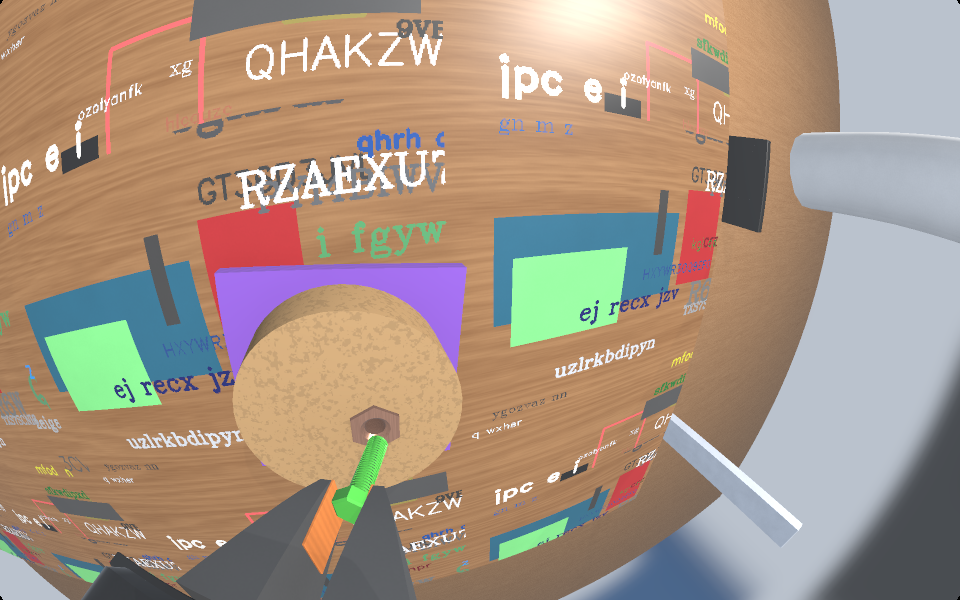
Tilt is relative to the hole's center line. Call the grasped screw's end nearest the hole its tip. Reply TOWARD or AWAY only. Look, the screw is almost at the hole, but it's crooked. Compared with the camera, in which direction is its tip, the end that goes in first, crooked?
AWAY
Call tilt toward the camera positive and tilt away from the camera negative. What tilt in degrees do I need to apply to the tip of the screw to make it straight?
+6°
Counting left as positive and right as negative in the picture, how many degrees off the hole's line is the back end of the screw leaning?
21°
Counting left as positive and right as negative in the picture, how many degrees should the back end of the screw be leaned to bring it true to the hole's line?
-21°
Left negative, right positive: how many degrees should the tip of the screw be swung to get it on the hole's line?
-21°
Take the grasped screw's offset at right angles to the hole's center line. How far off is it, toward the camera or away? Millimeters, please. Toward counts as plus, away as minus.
-3.5 mm
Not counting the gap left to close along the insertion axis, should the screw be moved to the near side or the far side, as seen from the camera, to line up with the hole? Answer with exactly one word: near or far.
near
